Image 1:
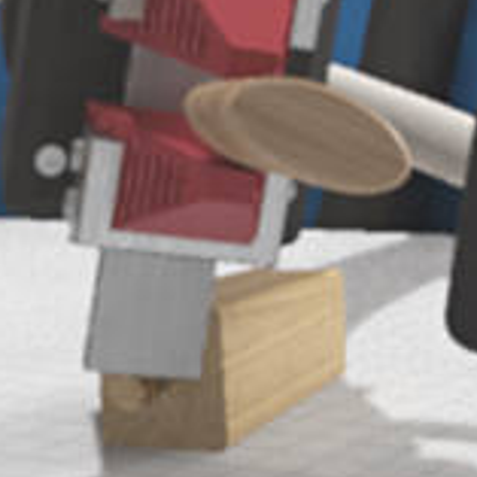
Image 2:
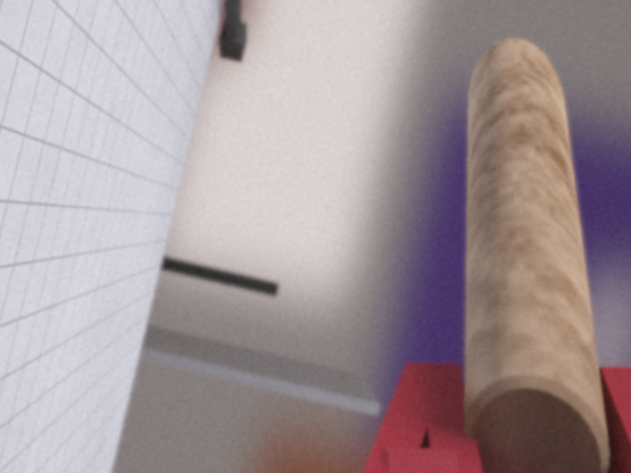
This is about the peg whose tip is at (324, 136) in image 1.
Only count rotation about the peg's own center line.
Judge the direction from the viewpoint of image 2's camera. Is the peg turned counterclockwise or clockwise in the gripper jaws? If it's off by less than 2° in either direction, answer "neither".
Counterclockwise

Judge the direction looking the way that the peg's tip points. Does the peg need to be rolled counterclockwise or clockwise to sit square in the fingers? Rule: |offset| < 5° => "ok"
Clockwise

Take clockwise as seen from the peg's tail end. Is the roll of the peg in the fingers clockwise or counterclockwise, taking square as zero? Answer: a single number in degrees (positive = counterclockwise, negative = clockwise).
14.5
